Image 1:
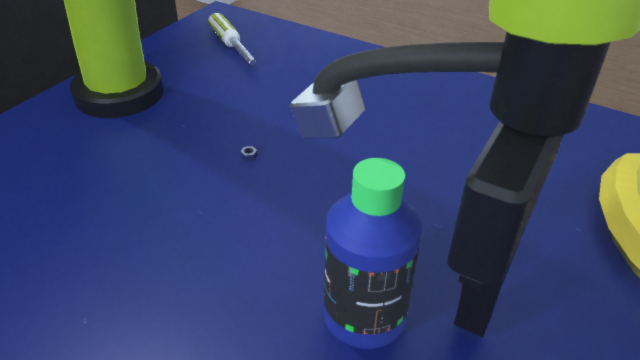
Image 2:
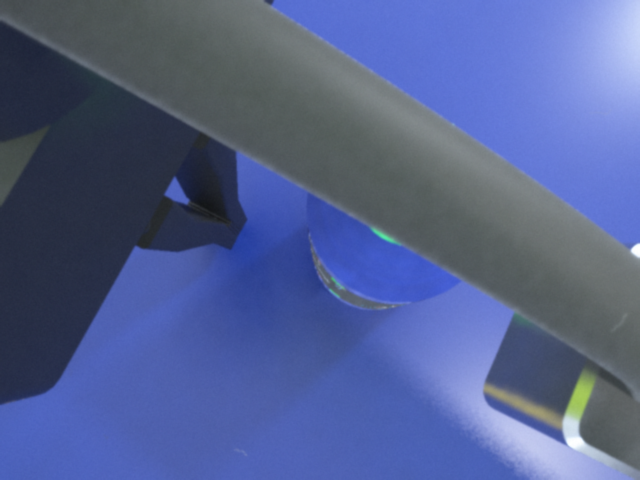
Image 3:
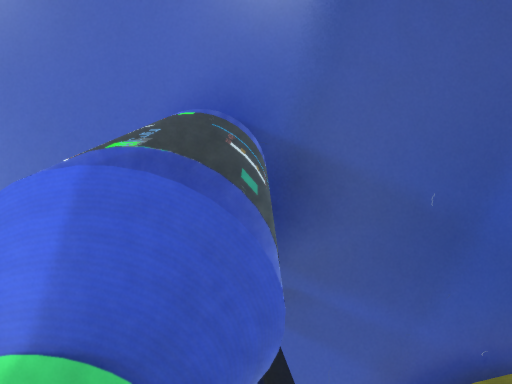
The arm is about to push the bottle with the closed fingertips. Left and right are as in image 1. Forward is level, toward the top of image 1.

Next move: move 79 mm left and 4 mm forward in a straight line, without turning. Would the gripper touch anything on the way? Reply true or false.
true
